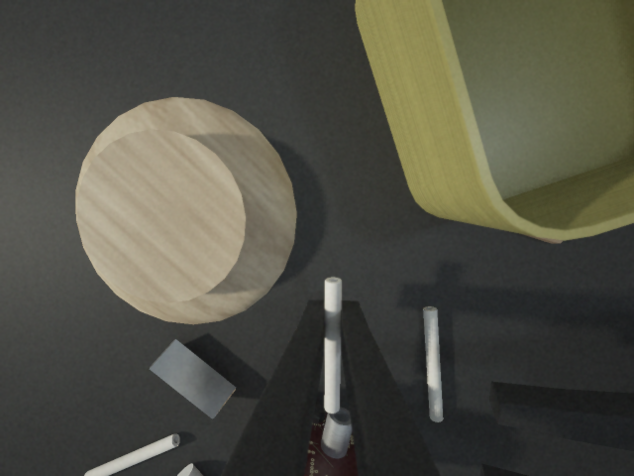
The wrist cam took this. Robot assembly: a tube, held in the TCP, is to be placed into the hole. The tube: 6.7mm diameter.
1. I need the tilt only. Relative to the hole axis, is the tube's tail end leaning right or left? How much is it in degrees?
left, 10°

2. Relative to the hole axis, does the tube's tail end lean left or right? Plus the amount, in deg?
left, 10°

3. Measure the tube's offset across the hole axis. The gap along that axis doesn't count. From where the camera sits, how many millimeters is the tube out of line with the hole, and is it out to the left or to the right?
4.7 mm, to the left

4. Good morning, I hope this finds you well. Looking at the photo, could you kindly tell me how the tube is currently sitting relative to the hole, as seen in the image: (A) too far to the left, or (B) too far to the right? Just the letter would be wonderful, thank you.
A

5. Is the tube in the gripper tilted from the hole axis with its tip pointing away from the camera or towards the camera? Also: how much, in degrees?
away, 8°

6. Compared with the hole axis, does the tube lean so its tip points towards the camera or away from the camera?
away
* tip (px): (332, 407)
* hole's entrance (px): (341, 415)
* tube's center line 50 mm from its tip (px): (333, 304)
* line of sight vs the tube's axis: 48°
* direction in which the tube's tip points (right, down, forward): [0.00, 0.97, 0.23]
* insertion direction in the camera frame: [-0.20, 0.97, 0.14]
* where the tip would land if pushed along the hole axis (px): (331, 411)
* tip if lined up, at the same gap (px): (342, 411)
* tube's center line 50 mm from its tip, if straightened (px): (356, 302)
